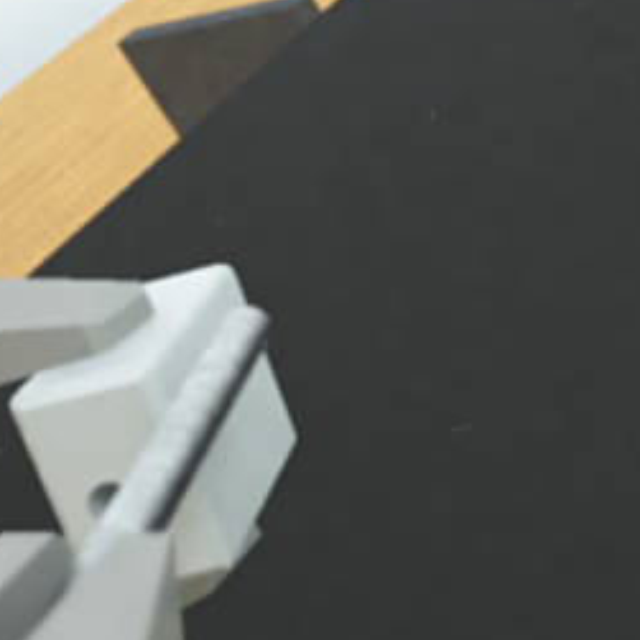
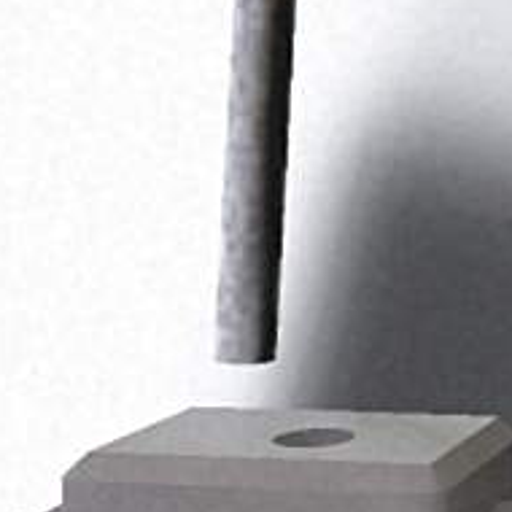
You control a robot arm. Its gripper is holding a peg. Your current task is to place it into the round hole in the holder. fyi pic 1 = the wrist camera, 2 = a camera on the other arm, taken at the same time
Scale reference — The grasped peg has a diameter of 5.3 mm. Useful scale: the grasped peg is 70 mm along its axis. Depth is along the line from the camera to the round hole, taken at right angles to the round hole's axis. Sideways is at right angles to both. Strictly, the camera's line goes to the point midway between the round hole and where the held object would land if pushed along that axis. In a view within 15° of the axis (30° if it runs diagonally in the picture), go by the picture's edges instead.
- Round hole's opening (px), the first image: (113, 505)
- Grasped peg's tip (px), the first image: (248, 328)
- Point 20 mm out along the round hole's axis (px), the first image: (44, 602)
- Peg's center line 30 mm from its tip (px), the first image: (165, 470)
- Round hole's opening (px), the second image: (315, 437)
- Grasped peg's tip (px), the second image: (244, 358)
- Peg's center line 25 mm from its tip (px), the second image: (261, 76)
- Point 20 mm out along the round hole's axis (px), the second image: (317, 165)
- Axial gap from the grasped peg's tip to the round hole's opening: 0.9 mm
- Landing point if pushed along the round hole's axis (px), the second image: (244, 368)
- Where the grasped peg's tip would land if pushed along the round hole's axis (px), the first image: (250, 325)
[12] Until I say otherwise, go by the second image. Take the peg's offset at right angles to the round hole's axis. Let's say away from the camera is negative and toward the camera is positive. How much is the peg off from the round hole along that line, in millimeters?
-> -27.7 mm
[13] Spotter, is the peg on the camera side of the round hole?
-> No
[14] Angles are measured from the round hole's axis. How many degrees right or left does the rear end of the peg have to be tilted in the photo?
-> 2.7° left.
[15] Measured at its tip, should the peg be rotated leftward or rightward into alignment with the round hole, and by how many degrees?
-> Rightward, 2.7°
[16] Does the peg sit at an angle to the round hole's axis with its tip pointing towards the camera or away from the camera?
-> Away
